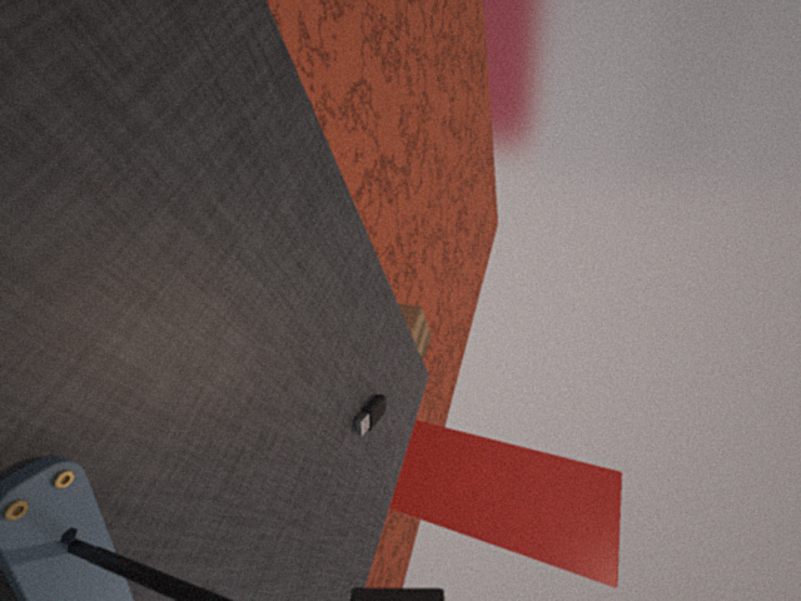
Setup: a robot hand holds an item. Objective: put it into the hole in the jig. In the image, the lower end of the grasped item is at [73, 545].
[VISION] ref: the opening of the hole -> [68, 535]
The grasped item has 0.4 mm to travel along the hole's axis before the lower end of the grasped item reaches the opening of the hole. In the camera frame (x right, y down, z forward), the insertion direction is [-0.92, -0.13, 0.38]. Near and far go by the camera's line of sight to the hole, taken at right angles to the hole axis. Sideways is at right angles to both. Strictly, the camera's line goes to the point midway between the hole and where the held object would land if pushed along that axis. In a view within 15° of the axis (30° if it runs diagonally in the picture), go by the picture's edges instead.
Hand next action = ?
Tilt the item's tail end 3 degrees down in the image and 8 degrees away from the camera, pivoting on its tip. Shift the item 0.0013 m up in the image and 0.0035 m towards the camera. Then slide it straight in.
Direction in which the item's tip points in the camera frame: [-0.91, 0.01, 0.42]
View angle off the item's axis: 35 degrees
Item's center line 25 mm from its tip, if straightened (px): [132, 579]
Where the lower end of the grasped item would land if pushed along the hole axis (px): [73, 545]
